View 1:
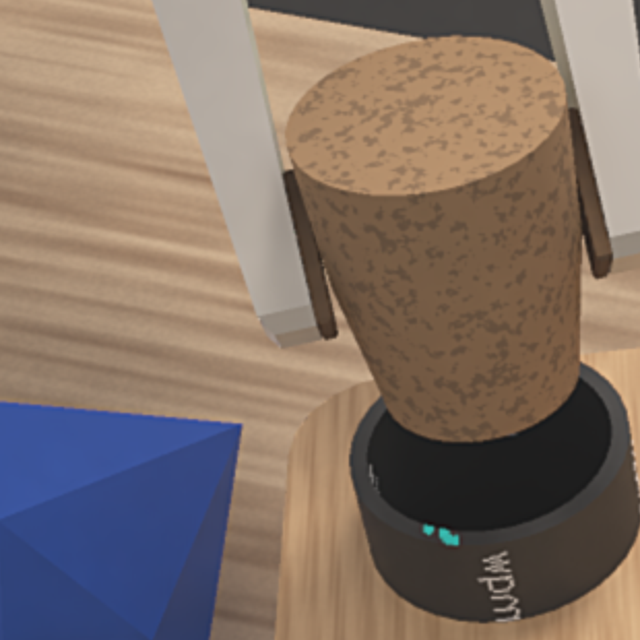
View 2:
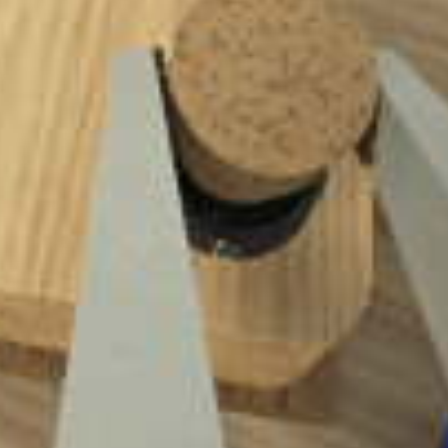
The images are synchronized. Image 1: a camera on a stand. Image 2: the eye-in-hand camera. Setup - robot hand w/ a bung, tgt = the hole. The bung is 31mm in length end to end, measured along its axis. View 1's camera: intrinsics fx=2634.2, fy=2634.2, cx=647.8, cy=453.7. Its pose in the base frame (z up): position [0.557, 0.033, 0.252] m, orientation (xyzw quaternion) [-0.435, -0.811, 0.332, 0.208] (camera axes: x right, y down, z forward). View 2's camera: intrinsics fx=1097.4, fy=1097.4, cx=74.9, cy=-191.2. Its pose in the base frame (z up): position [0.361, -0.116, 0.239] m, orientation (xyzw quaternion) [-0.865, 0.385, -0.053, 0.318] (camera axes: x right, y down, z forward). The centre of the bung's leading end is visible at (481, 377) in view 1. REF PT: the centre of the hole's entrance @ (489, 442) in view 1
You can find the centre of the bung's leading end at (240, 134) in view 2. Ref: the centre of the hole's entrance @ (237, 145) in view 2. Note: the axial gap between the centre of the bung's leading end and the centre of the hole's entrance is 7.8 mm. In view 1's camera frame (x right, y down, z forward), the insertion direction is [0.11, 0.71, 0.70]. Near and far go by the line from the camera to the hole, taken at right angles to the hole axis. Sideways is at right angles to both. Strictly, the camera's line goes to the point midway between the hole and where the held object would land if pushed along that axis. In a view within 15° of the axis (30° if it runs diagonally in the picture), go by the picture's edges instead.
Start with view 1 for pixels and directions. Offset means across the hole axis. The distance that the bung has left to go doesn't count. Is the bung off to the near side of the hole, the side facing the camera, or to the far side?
far
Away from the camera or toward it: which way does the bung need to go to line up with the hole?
toward
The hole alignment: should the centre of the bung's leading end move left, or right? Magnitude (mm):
0.5 mm left
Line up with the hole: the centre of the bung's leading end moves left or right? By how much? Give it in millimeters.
0.5 mm left
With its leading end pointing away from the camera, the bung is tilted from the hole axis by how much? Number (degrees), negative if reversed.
-4
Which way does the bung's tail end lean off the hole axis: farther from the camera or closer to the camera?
Farther
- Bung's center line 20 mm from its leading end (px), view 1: (445, 208)
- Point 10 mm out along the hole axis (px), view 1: (473, 367)
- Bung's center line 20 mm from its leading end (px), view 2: (260, 95)
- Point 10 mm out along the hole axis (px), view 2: (245, 123)
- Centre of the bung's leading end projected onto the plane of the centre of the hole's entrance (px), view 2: (234, 151)
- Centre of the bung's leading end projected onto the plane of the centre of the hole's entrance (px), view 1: (493, 434)
